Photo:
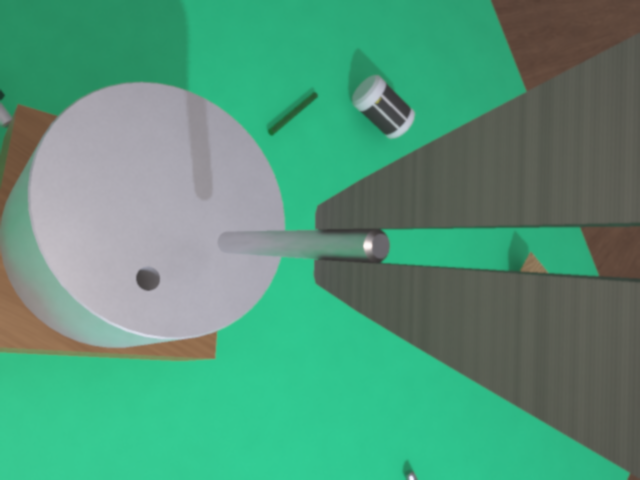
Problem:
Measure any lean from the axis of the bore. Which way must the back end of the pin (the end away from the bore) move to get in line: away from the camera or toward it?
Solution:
Away from the camera
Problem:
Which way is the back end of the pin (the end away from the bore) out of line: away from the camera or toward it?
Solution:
Toward it
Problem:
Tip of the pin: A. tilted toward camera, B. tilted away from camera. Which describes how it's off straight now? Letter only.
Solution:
B
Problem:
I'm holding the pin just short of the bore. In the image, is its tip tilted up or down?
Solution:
Up
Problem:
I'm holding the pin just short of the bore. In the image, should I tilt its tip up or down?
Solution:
Down
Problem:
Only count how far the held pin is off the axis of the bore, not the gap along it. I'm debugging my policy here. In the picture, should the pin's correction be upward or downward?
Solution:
Downward
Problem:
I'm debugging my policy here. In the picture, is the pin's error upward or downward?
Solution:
Upward
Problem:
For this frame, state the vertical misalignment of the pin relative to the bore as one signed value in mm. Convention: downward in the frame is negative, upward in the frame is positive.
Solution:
+1 mm
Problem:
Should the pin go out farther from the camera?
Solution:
No
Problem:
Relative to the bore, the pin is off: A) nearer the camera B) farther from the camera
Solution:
B
